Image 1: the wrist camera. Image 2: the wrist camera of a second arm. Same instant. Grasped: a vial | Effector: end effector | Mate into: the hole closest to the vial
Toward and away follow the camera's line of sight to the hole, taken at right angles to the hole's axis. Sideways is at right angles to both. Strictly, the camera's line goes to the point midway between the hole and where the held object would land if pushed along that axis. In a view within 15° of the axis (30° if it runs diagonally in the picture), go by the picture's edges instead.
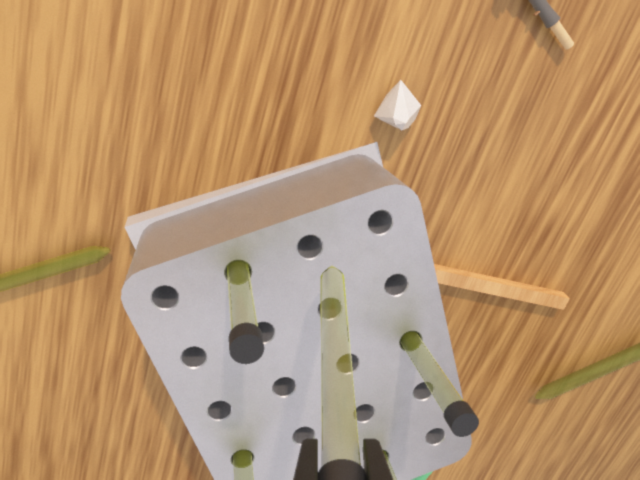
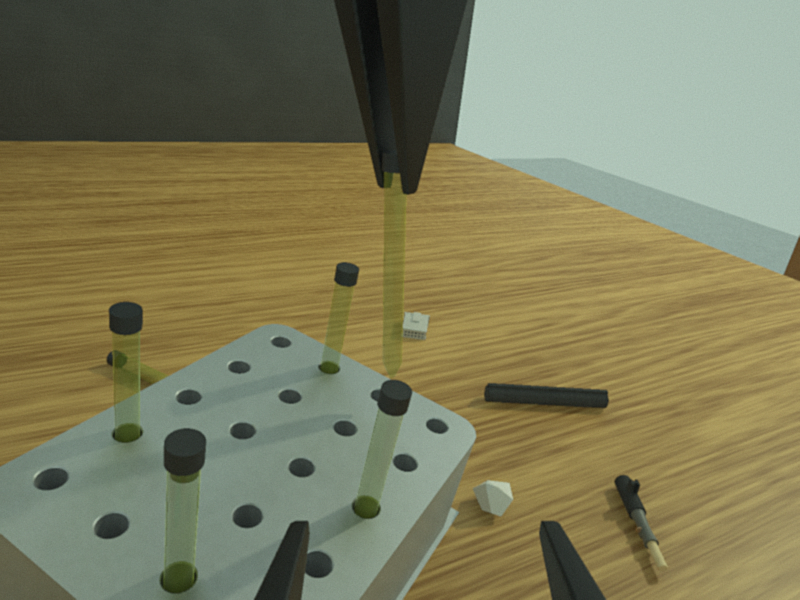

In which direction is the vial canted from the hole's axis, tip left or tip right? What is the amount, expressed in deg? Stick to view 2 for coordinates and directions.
11° right
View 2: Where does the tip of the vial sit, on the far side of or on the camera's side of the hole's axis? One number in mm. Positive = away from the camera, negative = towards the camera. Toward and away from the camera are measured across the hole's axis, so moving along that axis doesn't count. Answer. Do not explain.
-5.1
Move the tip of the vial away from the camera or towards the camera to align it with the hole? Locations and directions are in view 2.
away
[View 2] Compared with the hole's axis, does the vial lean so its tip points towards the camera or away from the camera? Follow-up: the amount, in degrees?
3° towards
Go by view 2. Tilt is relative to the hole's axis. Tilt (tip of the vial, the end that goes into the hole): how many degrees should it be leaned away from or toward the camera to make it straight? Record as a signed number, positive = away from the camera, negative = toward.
3°
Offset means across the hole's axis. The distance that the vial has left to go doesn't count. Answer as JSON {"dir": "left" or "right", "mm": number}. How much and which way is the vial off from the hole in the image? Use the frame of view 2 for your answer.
{"dir": "right", "mm": 2.6}
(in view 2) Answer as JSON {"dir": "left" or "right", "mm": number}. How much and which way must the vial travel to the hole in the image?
{"dir": "left", "mm": 2.6}
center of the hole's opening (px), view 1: (309, 247)
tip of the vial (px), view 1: (331, 268)
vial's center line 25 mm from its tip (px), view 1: (333, 307)
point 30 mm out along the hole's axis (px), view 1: (326, 281)
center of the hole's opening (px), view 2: (381, 395)
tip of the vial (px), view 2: (391, 376)
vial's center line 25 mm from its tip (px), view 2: (392, 323)
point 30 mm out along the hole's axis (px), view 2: (394, 339)
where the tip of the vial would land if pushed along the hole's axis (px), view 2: (385, 403)
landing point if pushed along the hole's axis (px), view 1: (323, 252)
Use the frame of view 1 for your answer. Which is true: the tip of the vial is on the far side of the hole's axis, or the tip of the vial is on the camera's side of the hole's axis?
far side
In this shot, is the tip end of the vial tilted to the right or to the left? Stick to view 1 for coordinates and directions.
It's tilted to the right.
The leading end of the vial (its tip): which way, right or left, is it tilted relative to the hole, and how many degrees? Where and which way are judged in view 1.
Right, 12°
